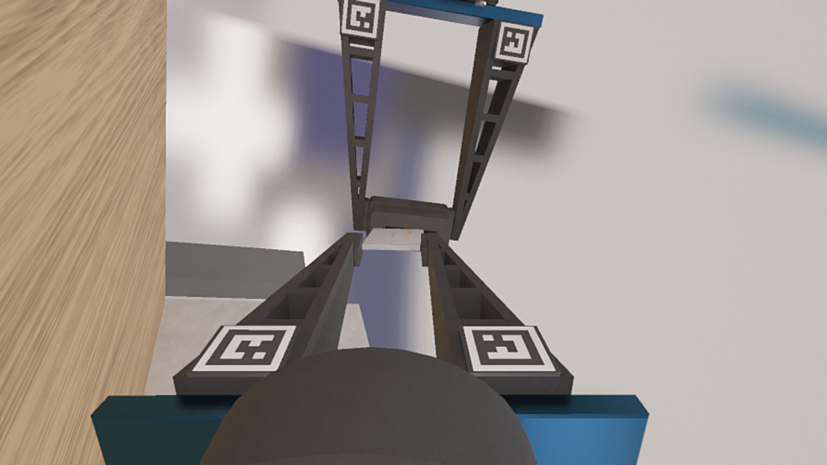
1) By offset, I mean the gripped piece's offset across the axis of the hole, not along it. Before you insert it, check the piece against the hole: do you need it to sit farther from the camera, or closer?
Farther
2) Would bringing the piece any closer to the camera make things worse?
Yes
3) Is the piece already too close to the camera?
Yes
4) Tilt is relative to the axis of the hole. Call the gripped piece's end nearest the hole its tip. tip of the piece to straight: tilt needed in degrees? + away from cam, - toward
-9°
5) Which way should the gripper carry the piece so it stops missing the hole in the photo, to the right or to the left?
It should carry it to the right.
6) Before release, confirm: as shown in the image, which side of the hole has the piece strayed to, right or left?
Left
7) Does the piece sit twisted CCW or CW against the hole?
It sits twisted 7° CCW.
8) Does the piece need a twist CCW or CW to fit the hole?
It needs a 7° twist CW.
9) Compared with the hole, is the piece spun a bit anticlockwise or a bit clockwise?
anticlockwise
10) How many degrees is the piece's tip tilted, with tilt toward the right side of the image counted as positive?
7°
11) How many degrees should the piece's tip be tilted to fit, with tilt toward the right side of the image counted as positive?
-7°
